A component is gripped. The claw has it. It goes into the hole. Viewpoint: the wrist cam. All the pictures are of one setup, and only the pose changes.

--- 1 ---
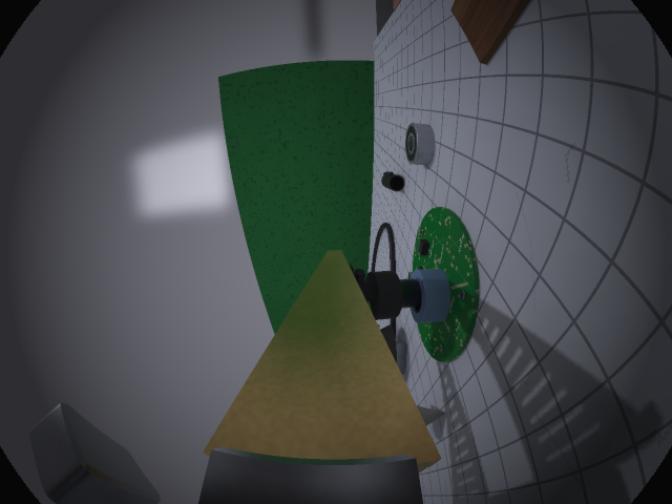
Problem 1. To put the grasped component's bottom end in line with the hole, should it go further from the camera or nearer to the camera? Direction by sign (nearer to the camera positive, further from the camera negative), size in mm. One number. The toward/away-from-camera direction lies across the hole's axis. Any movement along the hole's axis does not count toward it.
-1.3
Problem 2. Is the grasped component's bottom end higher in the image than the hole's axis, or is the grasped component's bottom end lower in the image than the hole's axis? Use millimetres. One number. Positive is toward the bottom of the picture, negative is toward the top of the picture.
-2.0
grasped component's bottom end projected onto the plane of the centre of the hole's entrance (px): (416, 292)

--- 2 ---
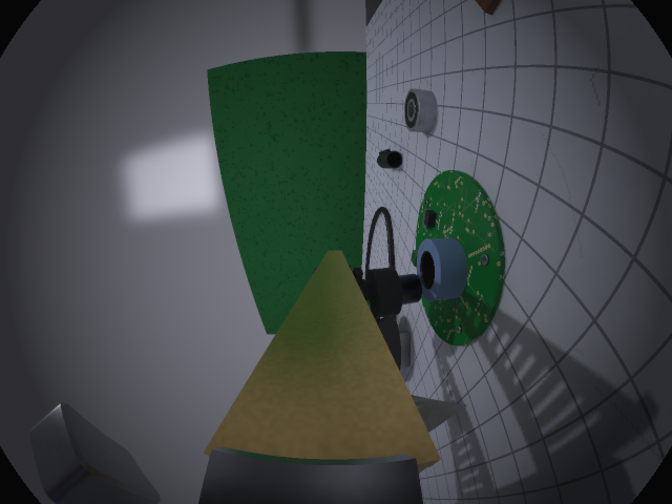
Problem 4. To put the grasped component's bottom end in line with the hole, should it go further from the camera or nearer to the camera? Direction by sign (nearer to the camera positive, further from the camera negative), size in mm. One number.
+14.2
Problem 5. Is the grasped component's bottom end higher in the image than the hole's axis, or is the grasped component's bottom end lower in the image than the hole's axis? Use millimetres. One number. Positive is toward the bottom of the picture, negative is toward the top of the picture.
+8.1
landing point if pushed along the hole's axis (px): (417, 287)

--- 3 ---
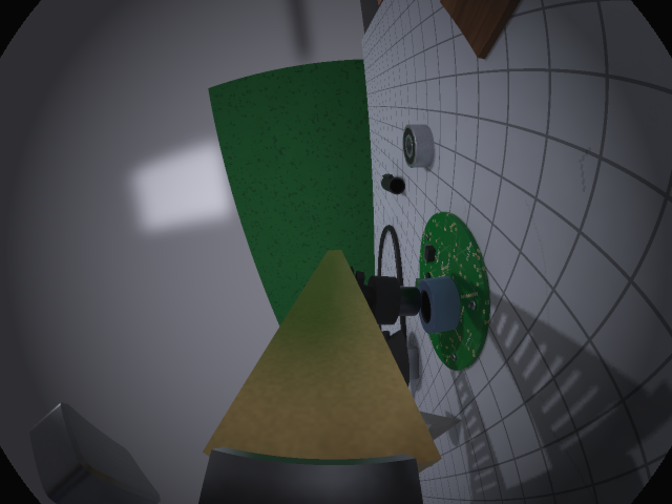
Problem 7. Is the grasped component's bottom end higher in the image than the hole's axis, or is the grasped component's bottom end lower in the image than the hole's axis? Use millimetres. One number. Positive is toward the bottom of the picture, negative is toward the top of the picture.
-3.3
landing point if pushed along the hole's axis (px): (424, 300)
